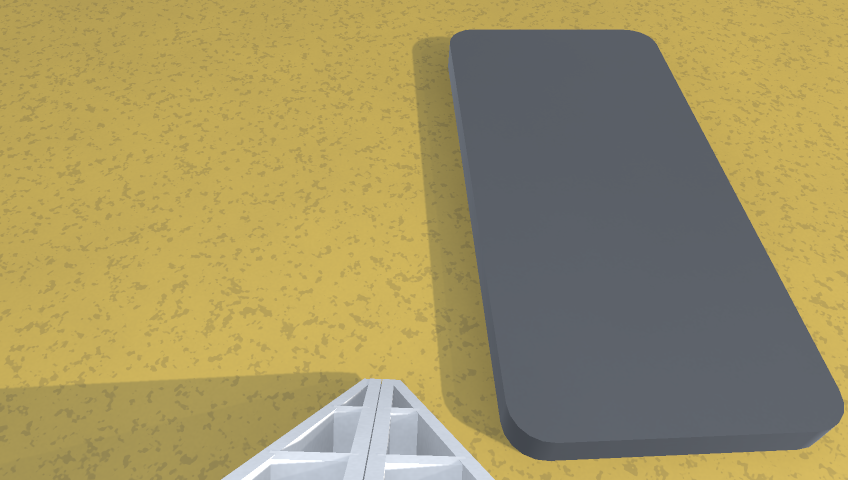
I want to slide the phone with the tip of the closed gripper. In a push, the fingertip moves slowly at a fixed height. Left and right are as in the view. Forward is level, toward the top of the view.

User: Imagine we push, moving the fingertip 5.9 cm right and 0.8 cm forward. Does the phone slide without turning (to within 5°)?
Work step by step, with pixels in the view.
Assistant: The push goes from (381, 395) to (635, 368).
In the view, it goes mostly right.
The center of mass is at (596, 189).
The push's line passes below the center of mass.
Pushing right, below the center of mass, turns it counterclockwise.
Answer: No.
